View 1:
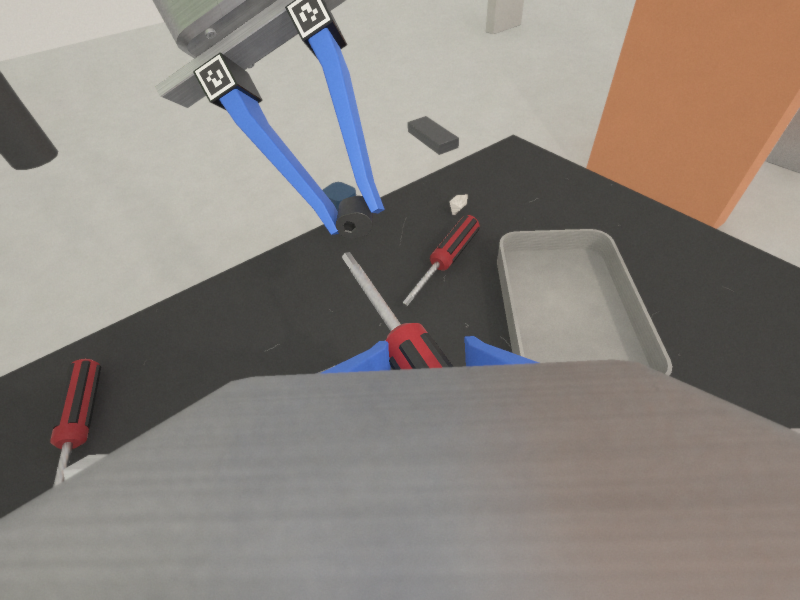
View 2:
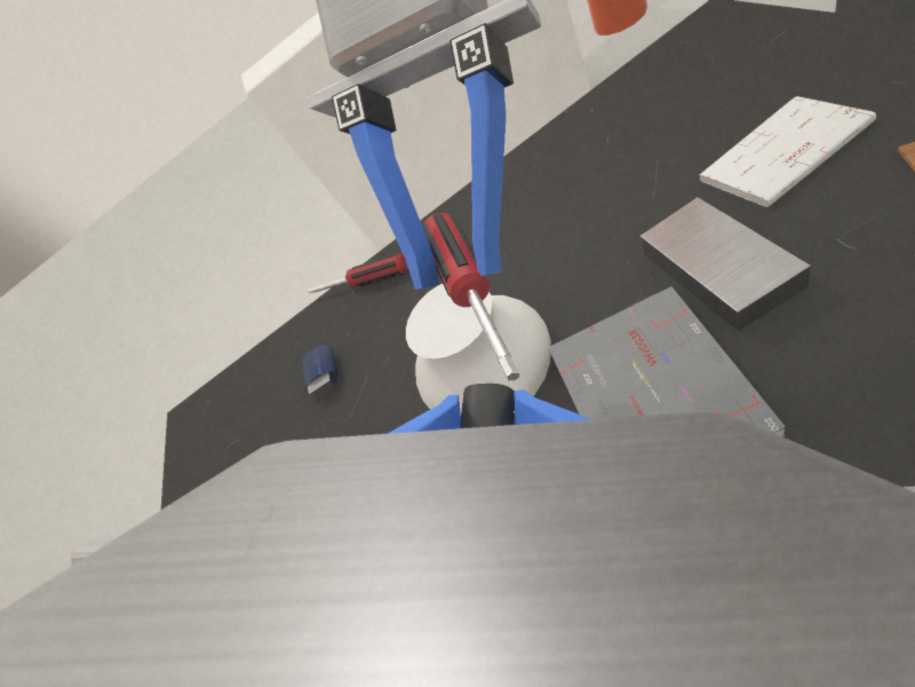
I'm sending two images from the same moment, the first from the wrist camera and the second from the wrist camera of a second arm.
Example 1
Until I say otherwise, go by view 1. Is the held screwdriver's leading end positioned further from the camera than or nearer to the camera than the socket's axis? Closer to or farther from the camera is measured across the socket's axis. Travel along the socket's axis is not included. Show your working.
View 1: tip at [346, 255], socket at [349, 227]
View 2: tip at [513, 377], socket at [496, 391]
Let g be the gap along the axis, d the offset away from view 1's camera, and s the offset to the right in view 1
s ≈ 0.4 mm
In view 1 it looks 14.3 mm out along the axis: 0.58 g + 0.82 d = 14.3
In view 2 it looks 6.1 mm out along the axis: 0.91 g - 0.31 d - 0.26 s = 6.1
Solving: g = 10.3 mm, d = 10.2 mm
Answer: Further
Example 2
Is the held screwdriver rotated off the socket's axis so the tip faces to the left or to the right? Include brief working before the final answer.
Tip at [346, 255]
50 mm back along its center line: [393, 324]
If it were straight, that would be at [337, 331]
The difference has a component of 55.4 px to the right
At about 2.34 px/mm, that's 55.4 / 2.34 = 23.7 mm
Its rear end leans asin(23.7 / 50) = 28° that way, so its tip points to the left
Answer: Left
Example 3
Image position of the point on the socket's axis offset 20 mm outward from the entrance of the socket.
[346, 251]
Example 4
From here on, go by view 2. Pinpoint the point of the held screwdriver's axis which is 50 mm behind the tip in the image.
[475, 301]
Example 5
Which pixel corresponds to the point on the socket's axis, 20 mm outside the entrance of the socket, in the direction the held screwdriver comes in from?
[499, 343]
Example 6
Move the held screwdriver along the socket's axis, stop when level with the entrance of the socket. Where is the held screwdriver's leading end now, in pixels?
[512, 402]
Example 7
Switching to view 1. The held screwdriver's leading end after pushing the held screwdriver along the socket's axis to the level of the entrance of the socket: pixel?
[348, 243]
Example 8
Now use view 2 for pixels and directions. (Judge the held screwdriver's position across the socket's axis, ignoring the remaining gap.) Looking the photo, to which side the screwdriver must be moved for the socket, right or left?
Left
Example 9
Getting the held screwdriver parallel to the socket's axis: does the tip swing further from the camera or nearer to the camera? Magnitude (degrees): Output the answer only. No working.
Further, 18 degrees
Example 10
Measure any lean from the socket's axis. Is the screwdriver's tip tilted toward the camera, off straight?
Yes.
